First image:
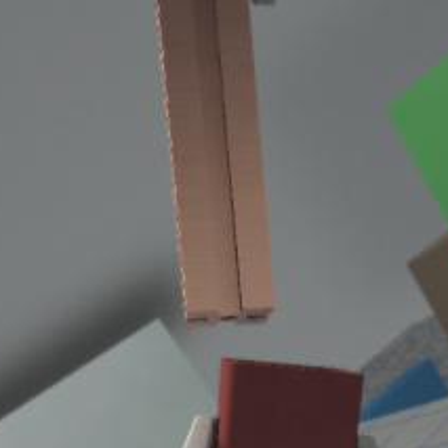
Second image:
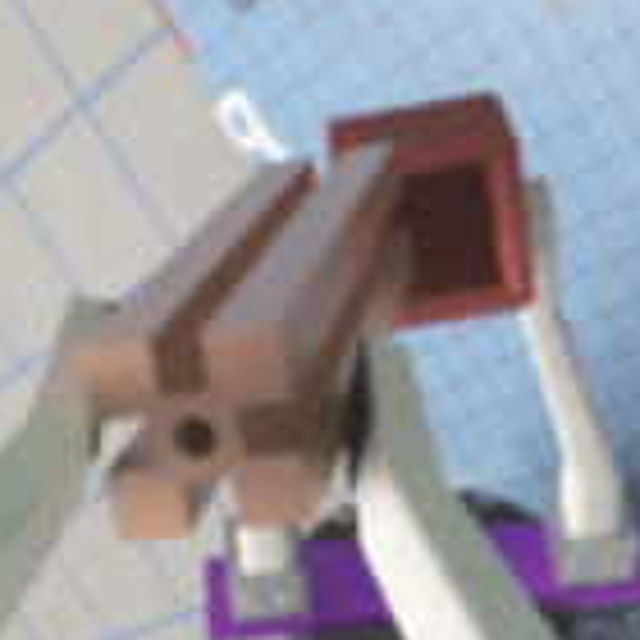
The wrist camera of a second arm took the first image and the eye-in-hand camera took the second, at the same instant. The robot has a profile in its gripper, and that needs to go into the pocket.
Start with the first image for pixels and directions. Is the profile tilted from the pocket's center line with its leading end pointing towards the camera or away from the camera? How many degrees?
Towards, 9 degrees
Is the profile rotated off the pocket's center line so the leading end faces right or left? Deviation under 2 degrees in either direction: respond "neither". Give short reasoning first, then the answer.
Leading end at [228, 318]
50 mm back along its center line: [209, 104]
If it were straight, that would be at [244, 92]
The difference has a component of 36.3 px left
At about 4.37 px/mm, that's 36.3 / 4.37 = 8.3 mm
Its tail end leans asin(8.3 / 50) = 10° that way, so its leading end points right
Answer: Right
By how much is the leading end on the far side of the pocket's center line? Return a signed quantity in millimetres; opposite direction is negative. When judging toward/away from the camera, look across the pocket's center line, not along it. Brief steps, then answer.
The first image: leading end at [228, 318], pocket at [288, 365]
The second image: leading end at [340, 217], pocket at [435, 238]
Let g be the gap along the axis, d the offset away from the first image's camera, and s the offset to the right in the first image
s ≈ -15.1 mm
In the first image it looks 9.9 mm out along the axis: 1.0 g + 0.03 d = 9.9
In the second image it looks -6.6 mm out along the axis: 0.37 g - 0.91 d + 0.17 s = -6.6
Solving: g = 9.6 mm, d = 8.4 mm
Answer: 8.4
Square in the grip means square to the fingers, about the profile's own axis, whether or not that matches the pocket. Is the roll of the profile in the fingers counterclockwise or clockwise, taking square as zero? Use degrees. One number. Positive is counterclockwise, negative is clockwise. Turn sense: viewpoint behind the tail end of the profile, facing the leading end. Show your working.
Across its leading end, its midline runs from [186, 320] to [269, 316]
Square in the fingers, that would run from [188, 322] to [268, 313]
So it's rolled about 20° counterclockwise
Answer: 20
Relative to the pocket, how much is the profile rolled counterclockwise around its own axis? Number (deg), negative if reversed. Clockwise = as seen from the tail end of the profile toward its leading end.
1
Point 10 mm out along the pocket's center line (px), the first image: [292, 322]
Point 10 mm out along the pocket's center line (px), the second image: [440, 261]
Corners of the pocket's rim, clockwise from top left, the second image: [358, 186], [493, 162], [508, 288], [378, 310]
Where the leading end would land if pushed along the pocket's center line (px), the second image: [338, 196]
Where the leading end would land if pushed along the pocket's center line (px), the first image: [225, 358]
